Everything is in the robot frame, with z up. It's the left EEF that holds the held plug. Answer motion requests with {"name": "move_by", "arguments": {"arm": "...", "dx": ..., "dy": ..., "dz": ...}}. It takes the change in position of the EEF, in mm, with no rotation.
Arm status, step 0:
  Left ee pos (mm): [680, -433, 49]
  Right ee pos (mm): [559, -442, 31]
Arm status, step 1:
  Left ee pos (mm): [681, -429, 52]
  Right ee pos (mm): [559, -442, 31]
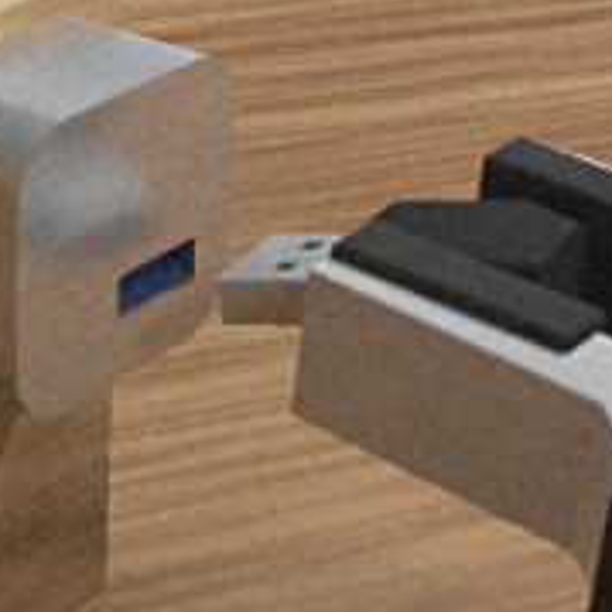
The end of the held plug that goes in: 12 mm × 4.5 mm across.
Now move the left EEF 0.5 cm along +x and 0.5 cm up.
{"name": "move_by", "arguments": {"arm": "left", "dx": 5, "dy": 0, "dz": 5}}
